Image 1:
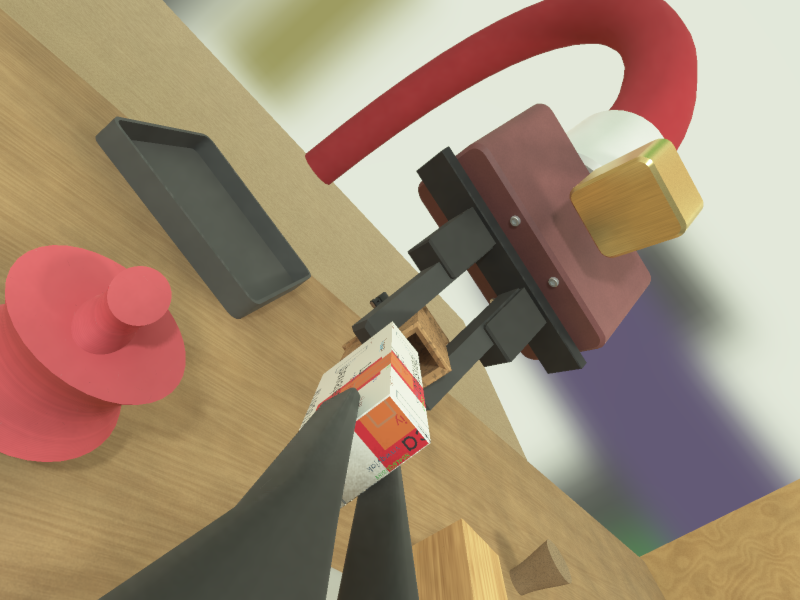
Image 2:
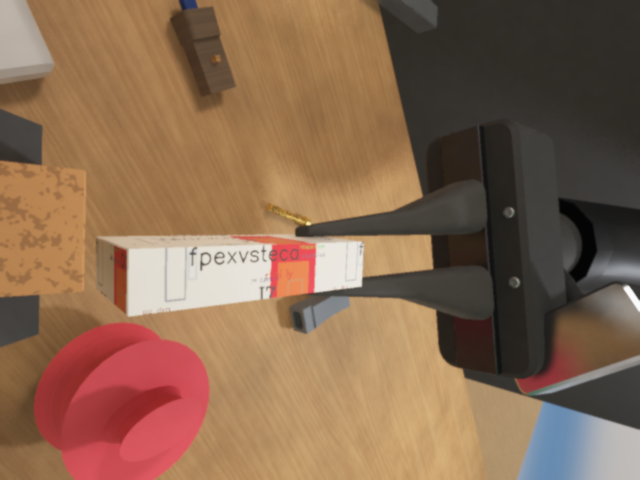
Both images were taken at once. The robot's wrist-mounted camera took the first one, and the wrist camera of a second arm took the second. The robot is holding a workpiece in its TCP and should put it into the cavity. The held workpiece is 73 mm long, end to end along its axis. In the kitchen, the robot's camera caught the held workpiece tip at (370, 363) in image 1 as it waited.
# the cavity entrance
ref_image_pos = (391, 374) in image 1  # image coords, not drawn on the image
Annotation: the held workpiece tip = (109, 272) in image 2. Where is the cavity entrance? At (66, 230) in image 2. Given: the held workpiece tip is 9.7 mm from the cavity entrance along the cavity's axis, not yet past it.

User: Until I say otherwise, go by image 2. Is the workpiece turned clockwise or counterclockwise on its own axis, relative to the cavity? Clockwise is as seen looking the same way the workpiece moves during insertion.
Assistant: counterclockwise
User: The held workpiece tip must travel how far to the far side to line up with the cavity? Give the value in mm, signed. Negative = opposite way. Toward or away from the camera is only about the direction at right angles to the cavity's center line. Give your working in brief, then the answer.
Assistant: Image 2: tip at (109, 272), cavity at (66, 230)
Image 1: tip at (370, 363), cavity at (391, 374)
Let g be the gap along the axis, d the offset away from image 2's camera, and s the offset downward in image 2
s ≈ 9.9 mm
In image 2 it looks 9.3 mm out along the axis: 0.99 g - 0.16 d + 0.01 s = 9.3
In image 1 it looks -8.0 mm across the axis (right is positive): -0.77 d - 0.64 s = -8.0
Solving: g = 9.6 mm, d = 2.2 mm
Final answer: -2.2
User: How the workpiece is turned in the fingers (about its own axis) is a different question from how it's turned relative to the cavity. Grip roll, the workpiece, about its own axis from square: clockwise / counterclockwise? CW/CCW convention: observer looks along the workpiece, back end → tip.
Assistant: counterclockwise
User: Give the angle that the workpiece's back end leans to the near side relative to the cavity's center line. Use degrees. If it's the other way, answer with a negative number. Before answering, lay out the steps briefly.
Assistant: Tip at (109, 272)
50 mm back along its center line: (278, 261)
If it were straight, that would be at (276, 265)
The difference has a component of 2.2 px to the near side
At about 1.76 px/mm, that's 2.2 / 1.76 = 1.2 mm
Its back end leans asin(1.2 / 50) = 1° that way, so its tip points to the far side
Final answer: 1
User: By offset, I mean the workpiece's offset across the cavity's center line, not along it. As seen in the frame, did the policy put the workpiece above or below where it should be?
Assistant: Below
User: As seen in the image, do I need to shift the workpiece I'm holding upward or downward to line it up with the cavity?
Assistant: upward
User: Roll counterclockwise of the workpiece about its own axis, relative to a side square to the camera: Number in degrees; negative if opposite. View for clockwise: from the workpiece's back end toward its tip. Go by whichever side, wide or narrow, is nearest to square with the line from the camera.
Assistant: 10
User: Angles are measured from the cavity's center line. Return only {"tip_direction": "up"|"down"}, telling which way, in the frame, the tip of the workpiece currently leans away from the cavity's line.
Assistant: {"tip_direction": "down"}
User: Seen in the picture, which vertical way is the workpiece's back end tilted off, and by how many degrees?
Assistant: Up, 2°
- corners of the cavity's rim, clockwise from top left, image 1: (342, 380), (415, 333), (439, 368), (367, 414)
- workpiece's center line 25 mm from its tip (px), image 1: (366, 387)
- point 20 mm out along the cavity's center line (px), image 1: (388, 392)
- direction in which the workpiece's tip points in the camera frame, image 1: [-0.02, -0.18, 0.98]
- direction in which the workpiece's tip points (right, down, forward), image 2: [-0.77, 0.02, -0.64]
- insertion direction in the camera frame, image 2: [-0.75, -0.01, -0.66]
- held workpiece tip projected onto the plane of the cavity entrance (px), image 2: (64, 273)
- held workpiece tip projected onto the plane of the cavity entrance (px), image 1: (372, 356)
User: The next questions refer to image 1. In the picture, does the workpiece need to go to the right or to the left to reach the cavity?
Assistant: It needs to go to the right.
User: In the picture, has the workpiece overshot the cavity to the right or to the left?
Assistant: It has overshot to the left.
